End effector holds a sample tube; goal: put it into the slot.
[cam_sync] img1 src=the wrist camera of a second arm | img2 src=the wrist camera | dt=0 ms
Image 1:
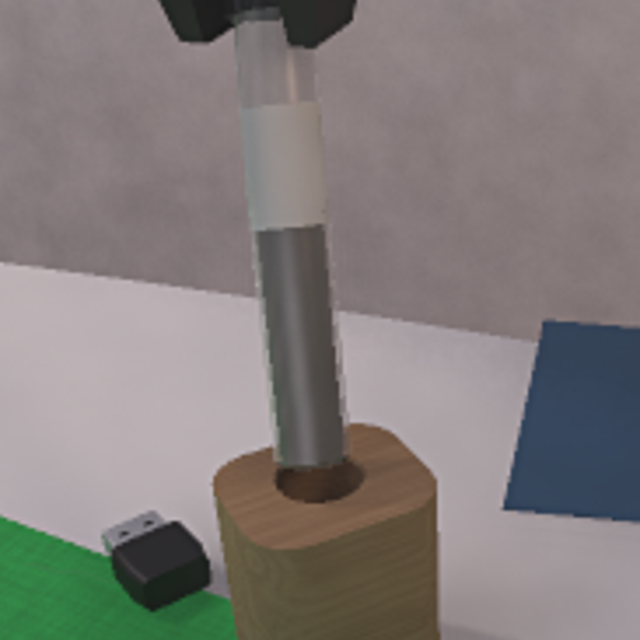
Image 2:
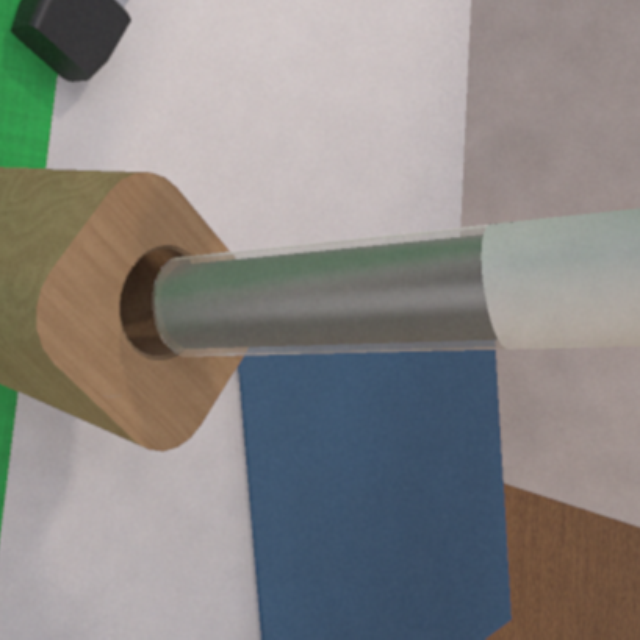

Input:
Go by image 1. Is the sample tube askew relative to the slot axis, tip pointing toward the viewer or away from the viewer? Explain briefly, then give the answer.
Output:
If it were straight, the sample tube would be seen about 56° from end-on
It's seen about 77° from end-on
Its rear end leans 77 - 56 = 21° away from the viewer, so its tip points toward the viewer
=> toward
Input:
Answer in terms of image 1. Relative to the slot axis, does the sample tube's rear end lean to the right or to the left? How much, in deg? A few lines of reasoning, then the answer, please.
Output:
Tip at (313, 460)
50 mm back along its center line: (288, 209)
If it were straight, that would be at (295, 227)
The difference has a component of 5.7 px to the left
At about 5.4 px/mm, that's 5.7 / 5.4 = 1.1 mm
Its rear end leans asin(1.1 / 50) = 1° that way, so its tip points to the right
=> left, 1°
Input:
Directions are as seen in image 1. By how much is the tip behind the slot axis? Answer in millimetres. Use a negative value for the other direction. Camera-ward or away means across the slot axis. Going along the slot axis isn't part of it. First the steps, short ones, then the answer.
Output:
Image 1: tip at (313, 460), slot at (319, 476)
Image 2: tip at (176, 307), slot at (165, 302)
Let g be the gap along the axis, d the offset away from image 1's camera, and s the offset to the right in image 1
s ≈ -0.9 mm
In image 1 it looks 3.2 mm out along the axis: 0.82 g + 0.57 d = 3.2
In image 2 it looks 0.2 mm across the axis (down is positive): -0.64 d + 0.77 s = 0.2
Solving: g = 4.9 mm, d = -1.4 mm
=> -1.4
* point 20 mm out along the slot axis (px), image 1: (312, 391)
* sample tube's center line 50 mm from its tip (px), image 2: (530, 284)
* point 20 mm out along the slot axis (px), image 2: (256, 323)
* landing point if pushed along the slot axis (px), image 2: (157, 302)
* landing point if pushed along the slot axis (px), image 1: (315, 480)
